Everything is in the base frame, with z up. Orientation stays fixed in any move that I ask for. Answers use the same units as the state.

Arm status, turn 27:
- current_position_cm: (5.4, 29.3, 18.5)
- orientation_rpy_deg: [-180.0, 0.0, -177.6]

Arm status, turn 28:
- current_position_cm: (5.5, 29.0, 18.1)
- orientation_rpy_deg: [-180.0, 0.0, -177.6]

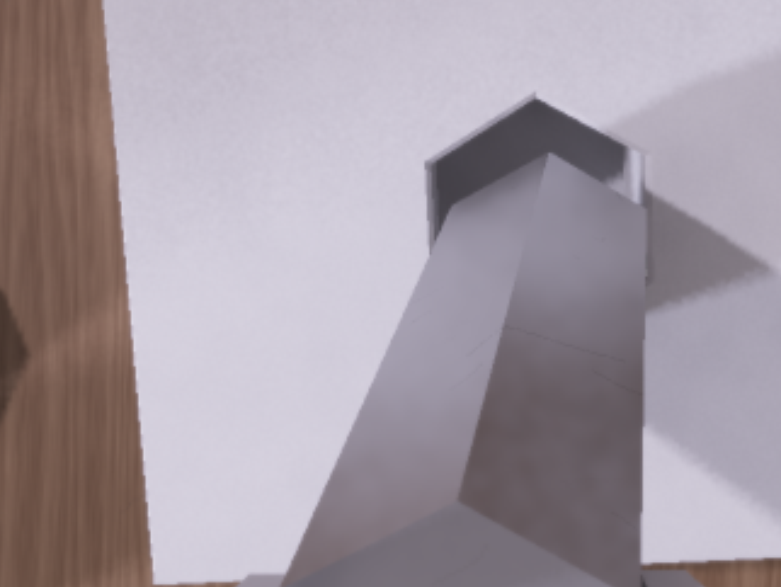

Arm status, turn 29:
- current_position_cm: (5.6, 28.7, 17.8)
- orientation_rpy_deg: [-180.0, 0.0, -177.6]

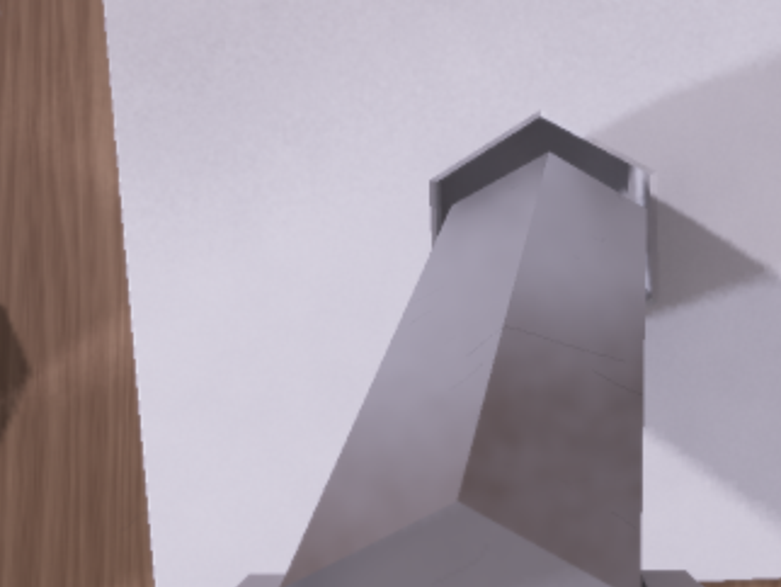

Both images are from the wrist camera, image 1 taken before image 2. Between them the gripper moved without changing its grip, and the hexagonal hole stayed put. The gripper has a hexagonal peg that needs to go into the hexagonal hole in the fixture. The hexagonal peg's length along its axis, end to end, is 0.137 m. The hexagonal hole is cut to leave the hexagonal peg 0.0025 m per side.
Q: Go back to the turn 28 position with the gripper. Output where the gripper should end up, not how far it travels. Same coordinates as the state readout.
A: (5.5, 29.0, 18.1)

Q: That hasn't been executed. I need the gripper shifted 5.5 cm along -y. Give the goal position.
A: (5.6, 23.2, 17.8)
